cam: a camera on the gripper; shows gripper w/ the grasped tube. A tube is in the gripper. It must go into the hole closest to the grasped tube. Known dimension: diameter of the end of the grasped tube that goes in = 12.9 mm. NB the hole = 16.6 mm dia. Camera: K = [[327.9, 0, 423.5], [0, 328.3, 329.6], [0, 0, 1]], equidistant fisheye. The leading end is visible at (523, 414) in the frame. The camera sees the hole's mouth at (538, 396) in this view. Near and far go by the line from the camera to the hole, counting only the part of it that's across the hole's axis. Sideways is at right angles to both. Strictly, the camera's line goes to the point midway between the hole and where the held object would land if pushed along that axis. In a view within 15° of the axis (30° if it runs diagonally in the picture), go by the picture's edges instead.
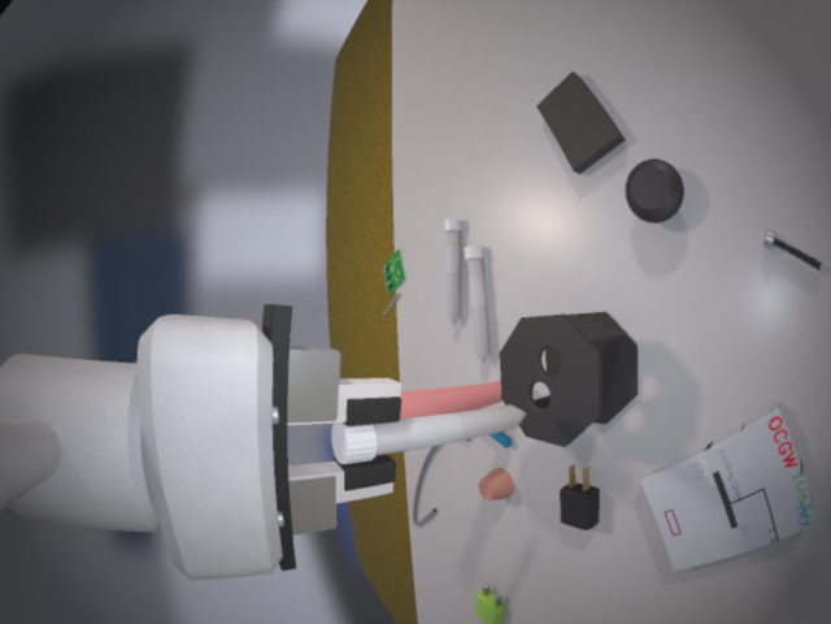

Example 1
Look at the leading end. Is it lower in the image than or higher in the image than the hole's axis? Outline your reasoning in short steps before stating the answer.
Leading end at (523, 414), hole at (538, 396)
Gap along the axis ≈ 14.8 mm
Pushed straight in, it lands at (540, 408)
Its miss has a component of 12.1 px toward the bottom of the picture
Scale that way ≈ 1.71 px/mm
Offset = 12.1 / 1.71 = 7.1 mm
Answer: lower
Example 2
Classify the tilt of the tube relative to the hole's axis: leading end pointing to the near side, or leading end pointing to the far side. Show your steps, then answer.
If it were straight, the tube would be seen about 46° from end-on
It's seen about 38° from end-on
Its tail end leans 46 - 38 = 8° to the near side, so its leading end points to the far side
Answer: far side
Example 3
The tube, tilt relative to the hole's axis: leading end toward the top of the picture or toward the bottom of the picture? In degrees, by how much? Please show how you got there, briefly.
Leading end at (523, 414)
50 mm back along its center line: (455, 427)
If it were straight, that would be at (447, 437)
The difference has a component of 8.4 px toward the top of the picture
At about 2.17 px/mm, that's 8.4 / 2.17 = 3.9 mm
Its tail end leans asin(3.9 / 50) = 4° that way, so its leading end points toward the bottom of the picture
Answer: 4° down
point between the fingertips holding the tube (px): (390, 437)
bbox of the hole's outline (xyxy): [528, 382, 549, 410]
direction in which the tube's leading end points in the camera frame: [0.81, 0.06, 0.58]
